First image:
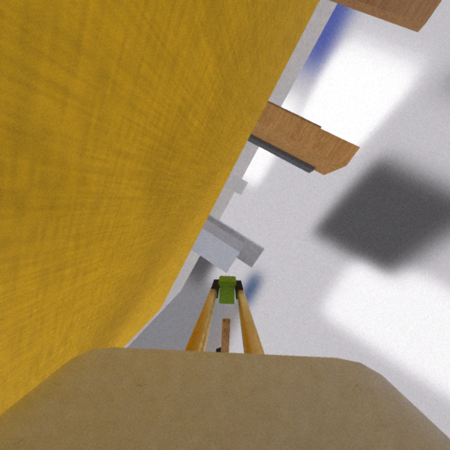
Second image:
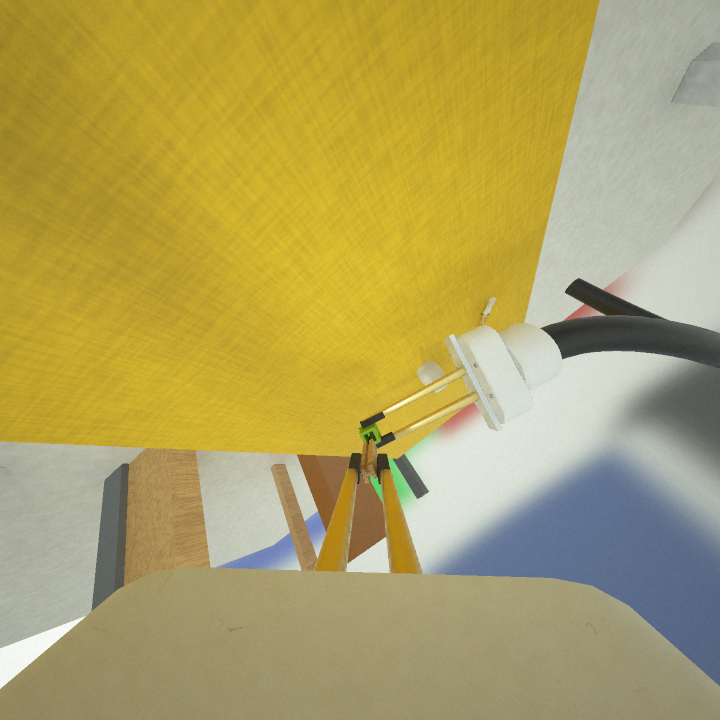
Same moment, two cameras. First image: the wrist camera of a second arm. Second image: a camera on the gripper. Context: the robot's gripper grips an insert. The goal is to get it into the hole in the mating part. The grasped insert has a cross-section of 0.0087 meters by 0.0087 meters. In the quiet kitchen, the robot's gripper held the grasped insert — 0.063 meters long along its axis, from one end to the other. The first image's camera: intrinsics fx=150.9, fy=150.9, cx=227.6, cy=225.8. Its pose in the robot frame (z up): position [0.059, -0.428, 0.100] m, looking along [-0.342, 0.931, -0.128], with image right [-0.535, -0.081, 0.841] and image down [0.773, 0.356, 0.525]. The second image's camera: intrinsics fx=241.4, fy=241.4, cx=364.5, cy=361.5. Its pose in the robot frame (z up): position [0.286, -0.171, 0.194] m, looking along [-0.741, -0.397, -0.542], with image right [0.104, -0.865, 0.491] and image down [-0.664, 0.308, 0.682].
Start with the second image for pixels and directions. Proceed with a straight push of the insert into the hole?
Yes. It's lined up and straight, so push it straight in.
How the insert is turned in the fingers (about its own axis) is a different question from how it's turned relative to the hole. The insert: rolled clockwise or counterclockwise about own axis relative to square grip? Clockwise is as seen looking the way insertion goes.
Counterclockwise
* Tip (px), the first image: [226, 320]
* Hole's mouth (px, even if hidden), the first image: [226, 300]
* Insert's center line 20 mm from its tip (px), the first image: [225, 338]
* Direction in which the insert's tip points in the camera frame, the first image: [0.05, -1.00, -0.05]
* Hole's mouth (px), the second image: [370, 437]
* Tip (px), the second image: [370, 445]
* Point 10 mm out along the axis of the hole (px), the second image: [370, 440]
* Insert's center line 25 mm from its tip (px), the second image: [369, 454]
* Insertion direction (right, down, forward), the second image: [0.03, 0.06, 1.00]
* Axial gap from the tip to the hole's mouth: 23.5 mm
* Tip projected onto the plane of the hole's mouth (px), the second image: [370, 438]
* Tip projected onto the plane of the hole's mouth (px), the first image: [227, 300]
